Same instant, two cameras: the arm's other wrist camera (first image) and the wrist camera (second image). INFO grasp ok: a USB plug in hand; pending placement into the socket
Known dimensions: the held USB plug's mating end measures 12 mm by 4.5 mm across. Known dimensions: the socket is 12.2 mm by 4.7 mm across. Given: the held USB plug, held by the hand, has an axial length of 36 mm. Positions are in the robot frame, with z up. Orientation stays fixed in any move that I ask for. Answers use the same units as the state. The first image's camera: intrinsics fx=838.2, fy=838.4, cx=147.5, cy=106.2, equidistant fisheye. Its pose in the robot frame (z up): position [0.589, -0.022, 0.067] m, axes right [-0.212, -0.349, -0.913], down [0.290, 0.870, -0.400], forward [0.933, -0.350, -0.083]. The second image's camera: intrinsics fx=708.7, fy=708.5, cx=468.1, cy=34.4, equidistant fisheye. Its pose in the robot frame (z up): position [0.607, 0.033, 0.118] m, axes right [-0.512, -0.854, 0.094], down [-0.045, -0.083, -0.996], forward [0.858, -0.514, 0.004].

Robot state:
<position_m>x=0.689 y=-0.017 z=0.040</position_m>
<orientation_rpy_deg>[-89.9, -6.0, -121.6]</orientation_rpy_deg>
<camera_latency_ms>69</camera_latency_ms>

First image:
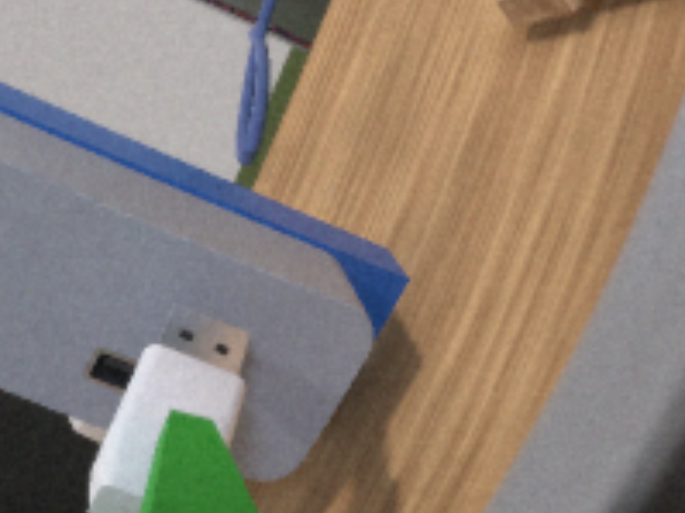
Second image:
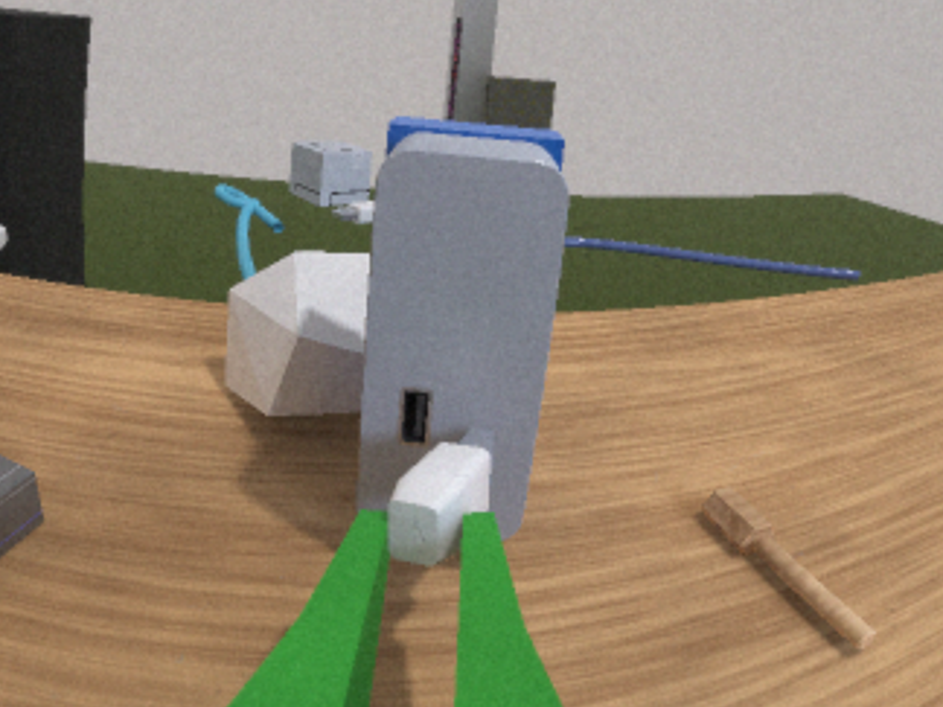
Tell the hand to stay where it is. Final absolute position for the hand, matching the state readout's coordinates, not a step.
x=0.689 y=-0.017 z=0.040
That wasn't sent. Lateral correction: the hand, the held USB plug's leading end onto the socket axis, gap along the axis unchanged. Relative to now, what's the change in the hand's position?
x=0.007 y=0.012 z=0.006
